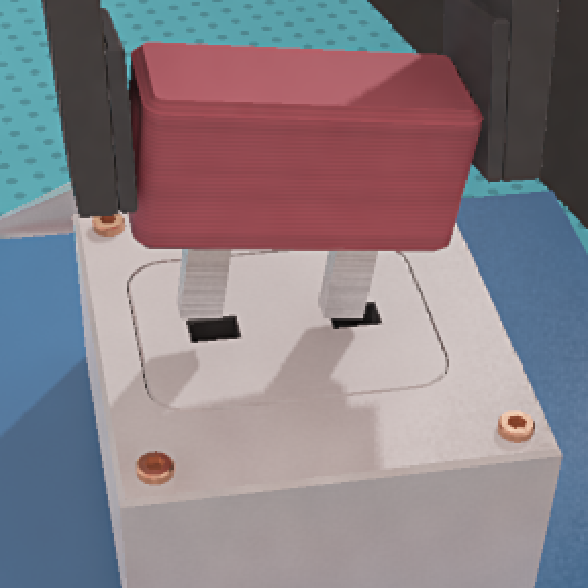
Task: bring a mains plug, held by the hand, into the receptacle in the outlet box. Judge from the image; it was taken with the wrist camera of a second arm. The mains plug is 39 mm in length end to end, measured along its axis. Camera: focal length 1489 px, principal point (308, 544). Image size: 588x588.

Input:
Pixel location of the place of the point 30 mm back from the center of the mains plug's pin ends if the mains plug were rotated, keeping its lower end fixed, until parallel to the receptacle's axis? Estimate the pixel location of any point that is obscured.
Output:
(273, 138)

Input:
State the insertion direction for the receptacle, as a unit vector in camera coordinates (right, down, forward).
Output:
[-0.03, 0.68, 0.73]

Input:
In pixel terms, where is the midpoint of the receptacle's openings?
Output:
(284, 321)

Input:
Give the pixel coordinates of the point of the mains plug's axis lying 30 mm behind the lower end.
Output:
(299, 137)

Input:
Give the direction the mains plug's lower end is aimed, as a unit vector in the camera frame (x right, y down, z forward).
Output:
[-0.15, 0.69, 0.70]

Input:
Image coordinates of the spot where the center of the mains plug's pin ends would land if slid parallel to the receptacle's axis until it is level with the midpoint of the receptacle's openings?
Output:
(269, 328)

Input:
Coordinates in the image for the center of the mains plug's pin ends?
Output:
(270, 312)

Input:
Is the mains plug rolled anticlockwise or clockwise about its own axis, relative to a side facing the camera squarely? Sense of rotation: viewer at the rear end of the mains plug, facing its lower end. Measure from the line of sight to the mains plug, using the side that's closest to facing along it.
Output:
Anticlockwise

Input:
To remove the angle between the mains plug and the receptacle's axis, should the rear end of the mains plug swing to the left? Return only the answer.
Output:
Yes
